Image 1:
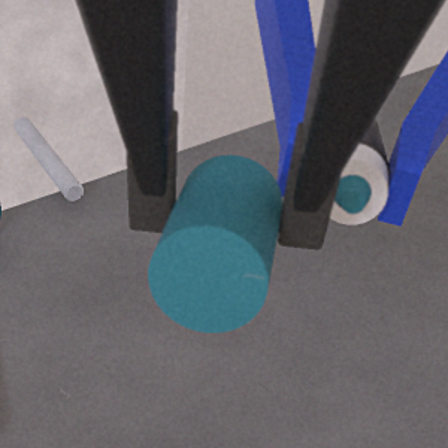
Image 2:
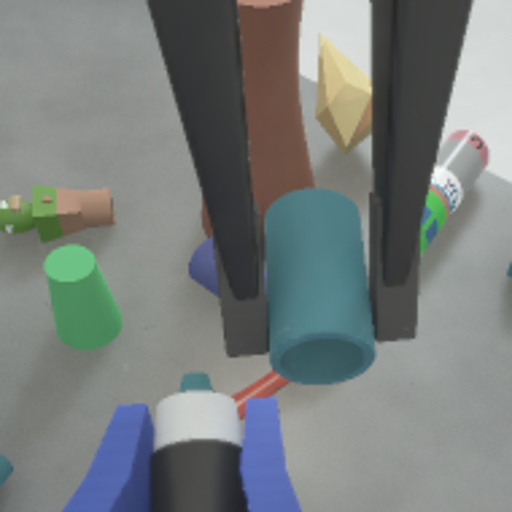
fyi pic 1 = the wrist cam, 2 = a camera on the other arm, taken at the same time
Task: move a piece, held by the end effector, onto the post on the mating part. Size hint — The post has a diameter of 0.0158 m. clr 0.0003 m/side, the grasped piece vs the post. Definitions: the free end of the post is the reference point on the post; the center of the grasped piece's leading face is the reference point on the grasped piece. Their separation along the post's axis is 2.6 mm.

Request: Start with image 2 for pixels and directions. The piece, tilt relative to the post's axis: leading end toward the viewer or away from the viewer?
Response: Toward

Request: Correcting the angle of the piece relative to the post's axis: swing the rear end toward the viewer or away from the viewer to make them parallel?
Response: Toward

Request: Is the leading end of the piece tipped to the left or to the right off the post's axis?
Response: Left

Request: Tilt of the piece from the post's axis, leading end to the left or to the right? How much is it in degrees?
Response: 2° left

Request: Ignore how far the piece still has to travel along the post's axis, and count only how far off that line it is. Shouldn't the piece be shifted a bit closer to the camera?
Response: Yes

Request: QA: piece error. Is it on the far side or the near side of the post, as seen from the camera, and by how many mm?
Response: Far side, 2 mm
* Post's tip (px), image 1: [353, 203]
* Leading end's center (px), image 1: [231, 201]
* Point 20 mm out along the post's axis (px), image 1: [359, 242]
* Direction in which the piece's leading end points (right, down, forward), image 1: [0.20, -0.41, 0.89]
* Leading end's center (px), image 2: [323, 360]
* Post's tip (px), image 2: [195, 377]
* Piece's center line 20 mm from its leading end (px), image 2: [316, 274]
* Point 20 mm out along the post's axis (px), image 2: [191, 284]
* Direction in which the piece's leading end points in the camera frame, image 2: [0.08, 0.89, -0.45]
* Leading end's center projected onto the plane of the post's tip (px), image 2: [324, 372]
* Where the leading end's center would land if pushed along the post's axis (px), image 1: [232, 197]
